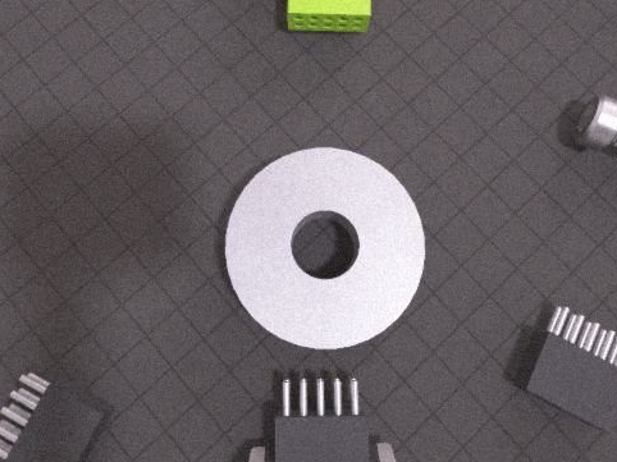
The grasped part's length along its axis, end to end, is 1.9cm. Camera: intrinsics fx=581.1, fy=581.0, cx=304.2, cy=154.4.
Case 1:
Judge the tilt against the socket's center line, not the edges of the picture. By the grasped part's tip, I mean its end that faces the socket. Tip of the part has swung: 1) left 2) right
1

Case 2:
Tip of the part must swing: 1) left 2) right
2

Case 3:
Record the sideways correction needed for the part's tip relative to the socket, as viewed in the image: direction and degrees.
Right, 3°
